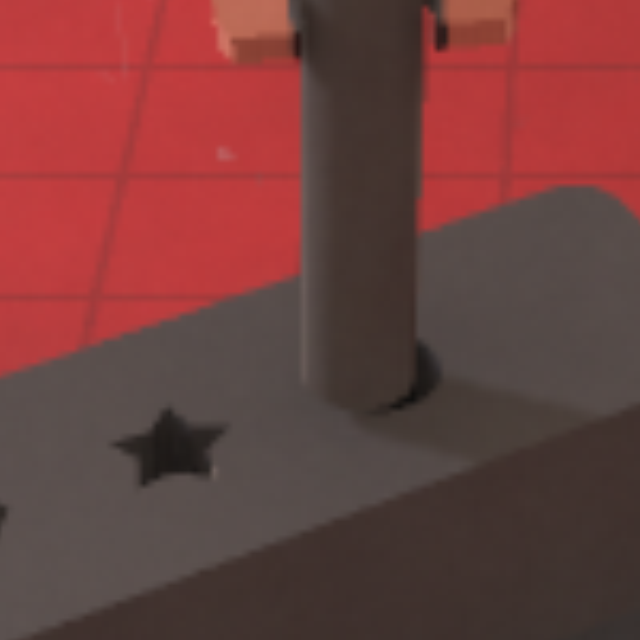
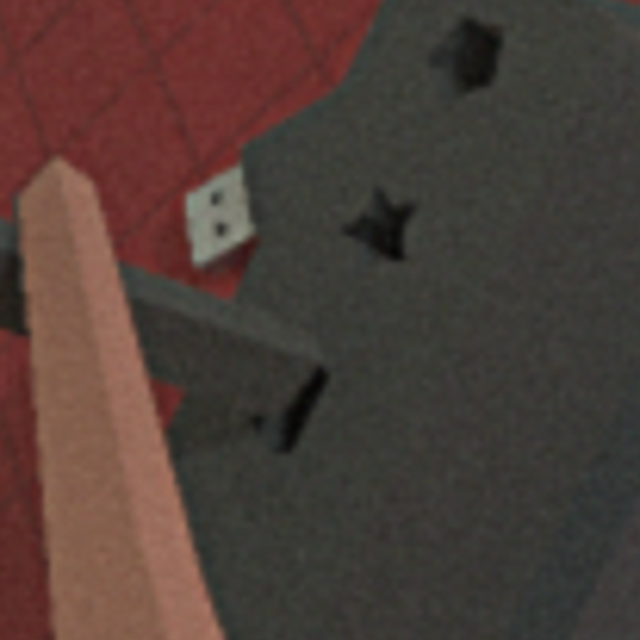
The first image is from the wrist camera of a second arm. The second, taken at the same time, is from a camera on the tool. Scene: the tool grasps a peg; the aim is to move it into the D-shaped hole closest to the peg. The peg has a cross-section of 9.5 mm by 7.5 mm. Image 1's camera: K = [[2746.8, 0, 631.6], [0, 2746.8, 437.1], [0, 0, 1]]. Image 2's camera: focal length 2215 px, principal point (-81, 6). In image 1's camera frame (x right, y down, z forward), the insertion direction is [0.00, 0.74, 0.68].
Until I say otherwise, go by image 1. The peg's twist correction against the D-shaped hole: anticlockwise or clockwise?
The twist correction is anticlockwise.
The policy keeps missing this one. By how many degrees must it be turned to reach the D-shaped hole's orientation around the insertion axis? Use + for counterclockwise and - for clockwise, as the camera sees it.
22.3°
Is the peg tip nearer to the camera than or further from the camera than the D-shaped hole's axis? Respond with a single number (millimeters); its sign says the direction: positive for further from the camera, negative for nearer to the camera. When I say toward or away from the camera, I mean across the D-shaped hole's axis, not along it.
-2
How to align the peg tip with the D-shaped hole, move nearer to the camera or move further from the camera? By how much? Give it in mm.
Further, 2 mm
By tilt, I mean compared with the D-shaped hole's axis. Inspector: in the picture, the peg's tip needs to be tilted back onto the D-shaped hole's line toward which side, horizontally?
Right
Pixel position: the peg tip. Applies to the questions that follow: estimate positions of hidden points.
(358, 373)
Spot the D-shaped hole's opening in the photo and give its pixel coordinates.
(382, 372)
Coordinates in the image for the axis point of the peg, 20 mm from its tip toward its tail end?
(361, 179)
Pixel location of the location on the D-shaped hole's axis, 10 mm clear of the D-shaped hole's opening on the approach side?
(375, 281)
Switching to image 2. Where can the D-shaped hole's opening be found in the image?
(291, 404)
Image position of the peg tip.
(285, 372)
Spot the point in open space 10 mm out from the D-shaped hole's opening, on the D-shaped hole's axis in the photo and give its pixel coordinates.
(224, 373)
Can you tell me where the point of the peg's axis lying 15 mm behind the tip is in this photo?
(177, 334)
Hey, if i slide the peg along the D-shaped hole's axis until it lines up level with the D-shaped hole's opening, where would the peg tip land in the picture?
(297, 377)
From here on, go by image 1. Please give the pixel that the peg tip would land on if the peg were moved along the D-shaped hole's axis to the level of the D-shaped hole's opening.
(359, 388)
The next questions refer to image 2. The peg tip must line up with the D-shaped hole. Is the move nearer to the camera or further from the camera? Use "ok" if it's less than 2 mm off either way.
ok
